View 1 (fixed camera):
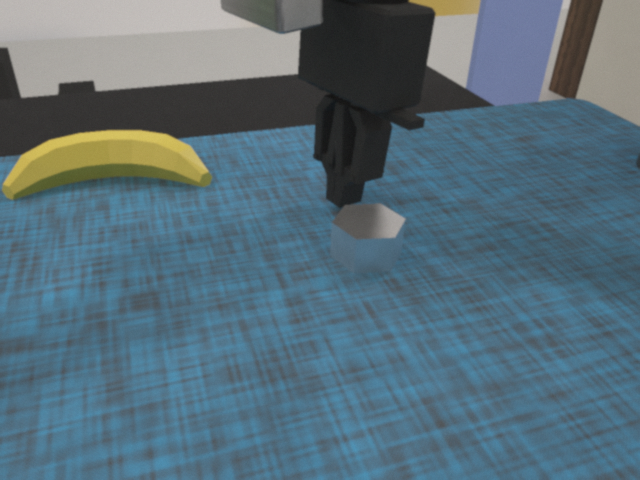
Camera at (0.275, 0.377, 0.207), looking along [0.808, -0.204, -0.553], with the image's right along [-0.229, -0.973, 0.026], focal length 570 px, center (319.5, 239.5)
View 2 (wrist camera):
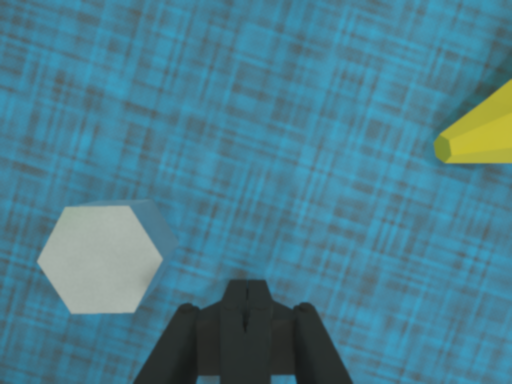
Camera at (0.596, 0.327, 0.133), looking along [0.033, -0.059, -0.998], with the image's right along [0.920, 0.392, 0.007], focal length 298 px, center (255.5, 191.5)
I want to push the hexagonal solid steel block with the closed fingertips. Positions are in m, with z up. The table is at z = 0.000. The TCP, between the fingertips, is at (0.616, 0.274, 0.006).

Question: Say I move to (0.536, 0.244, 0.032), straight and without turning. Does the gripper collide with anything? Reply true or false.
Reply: true
